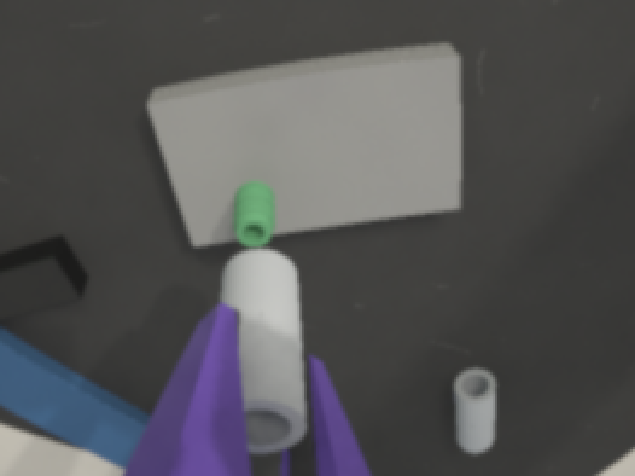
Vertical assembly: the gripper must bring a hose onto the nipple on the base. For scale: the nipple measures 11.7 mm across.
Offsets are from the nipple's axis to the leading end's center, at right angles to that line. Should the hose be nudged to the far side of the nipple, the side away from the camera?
Yes

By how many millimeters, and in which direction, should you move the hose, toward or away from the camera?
3.2 mm away from the camera

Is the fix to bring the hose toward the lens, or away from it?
Away from the lens, 3.2 mm.

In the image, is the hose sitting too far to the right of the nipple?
Yes

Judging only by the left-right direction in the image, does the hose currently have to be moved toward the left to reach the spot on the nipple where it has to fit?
Yes
